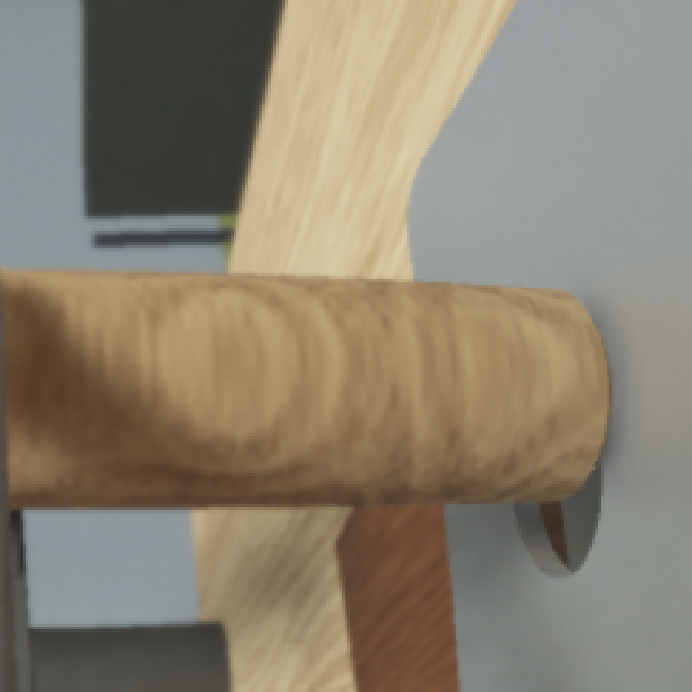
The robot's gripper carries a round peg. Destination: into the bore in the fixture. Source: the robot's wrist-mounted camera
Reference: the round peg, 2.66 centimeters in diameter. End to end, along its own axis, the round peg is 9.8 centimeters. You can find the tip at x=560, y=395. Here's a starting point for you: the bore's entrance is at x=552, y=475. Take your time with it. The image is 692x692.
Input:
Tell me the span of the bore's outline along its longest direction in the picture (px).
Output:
208 px
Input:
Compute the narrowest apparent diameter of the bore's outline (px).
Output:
91 px
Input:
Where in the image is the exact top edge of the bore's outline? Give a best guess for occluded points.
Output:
x=546, y=371
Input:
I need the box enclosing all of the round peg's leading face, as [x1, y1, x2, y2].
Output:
[517, 303, 611, 487]
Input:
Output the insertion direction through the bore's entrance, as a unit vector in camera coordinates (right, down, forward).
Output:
[1.00, -0.04, 0.02]
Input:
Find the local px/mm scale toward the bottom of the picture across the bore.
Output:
7.6
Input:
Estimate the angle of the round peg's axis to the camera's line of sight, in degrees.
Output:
58°
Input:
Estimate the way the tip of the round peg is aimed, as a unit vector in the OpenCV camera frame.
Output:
[0.99, 0.00, 0.10]
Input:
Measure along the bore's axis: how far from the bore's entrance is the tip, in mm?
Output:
1.2 mm
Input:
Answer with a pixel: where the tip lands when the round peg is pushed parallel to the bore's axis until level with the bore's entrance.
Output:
x=569, y=395
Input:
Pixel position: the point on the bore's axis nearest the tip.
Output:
x=543, y=475
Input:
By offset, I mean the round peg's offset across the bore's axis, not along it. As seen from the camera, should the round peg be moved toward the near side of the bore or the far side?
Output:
far
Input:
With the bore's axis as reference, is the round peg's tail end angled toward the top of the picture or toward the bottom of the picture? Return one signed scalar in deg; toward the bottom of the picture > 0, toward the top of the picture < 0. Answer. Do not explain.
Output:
-2
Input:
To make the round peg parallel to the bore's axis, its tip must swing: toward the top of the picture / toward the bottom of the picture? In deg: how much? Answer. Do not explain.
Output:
up, 2°
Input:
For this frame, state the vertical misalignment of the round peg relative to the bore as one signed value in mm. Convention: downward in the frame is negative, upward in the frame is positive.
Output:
+10.2 mm
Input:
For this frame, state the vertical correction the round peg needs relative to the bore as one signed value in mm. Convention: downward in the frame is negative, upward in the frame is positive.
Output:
-10.2 mm
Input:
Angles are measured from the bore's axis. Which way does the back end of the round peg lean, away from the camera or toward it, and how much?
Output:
Toward the camera, 5 degrees.
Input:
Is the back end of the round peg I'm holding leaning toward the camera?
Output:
Yes.
